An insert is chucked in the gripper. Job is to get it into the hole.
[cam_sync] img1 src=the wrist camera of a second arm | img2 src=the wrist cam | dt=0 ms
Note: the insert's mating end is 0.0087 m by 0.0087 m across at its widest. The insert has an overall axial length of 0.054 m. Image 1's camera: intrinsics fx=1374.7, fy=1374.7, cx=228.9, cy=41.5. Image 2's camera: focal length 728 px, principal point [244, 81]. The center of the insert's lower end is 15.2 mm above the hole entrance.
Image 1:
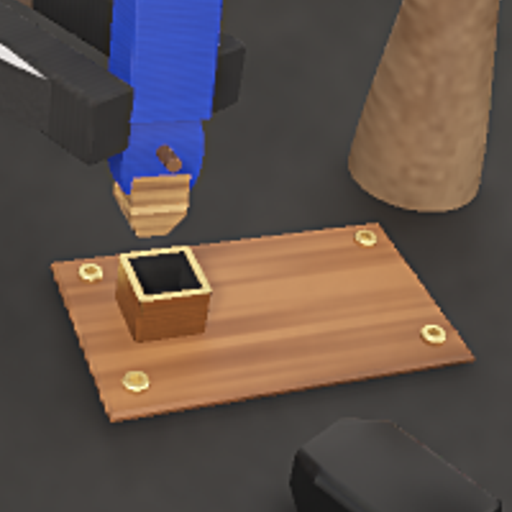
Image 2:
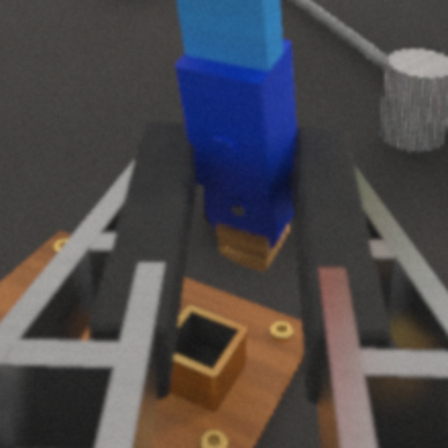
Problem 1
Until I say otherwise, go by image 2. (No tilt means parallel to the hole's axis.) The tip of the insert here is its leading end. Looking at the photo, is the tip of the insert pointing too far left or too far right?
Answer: It's pointing too far right.
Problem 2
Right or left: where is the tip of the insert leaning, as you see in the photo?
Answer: right
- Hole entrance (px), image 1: [165, 272]
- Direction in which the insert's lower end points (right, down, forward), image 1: [-0.10, 0.94, 0.31]
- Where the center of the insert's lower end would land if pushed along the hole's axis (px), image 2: [254, 324]
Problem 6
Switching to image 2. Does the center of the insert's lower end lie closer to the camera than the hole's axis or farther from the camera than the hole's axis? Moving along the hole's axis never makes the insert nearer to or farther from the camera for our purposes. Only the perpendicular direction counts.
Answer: Farther
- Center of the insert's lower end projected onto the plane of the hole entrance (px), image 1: [138, 306]
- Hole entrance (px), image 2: [201, 338]
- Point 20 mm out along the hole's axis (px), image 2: [201, 248]
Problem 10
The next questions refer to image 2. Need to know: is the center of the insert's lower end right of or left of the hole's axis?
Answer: Right
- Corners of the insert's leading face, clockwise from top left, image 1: [129, 224], [156, 221], [166, 234], [138, 237]
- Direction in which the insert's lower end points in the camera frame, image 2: [0.09, 0.82, 0.57]
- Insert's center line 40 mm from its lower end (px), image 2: [234, 62]
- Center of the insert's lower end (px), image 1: [147, 229]
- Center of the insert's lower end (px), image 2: [257, 258]
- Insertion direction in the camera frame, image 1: [-0.12, 0.87, 0.47]
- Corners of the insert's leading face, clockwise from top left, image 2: [250, 245], [274, 253], [263, 272], [239, 264]
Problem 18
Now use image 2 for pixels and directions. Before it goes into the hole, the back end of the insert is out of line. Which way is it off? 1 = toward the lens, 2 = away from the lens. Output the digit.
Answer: 1
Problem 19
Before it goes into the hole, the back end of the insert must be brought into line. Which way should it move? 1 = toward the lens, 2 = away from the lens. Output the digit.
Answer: 2
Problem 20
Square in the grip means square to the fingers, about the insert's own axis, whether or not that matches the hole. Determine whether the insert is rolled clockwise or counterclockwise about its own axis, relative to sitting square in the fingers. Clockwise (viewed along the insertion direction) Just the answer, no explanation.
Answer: Clockwise
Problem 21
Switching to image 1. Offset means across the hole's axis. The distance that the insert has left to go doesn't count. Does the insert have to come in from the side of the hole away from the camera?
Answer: No
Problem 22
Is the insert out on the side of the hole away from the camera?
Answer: No
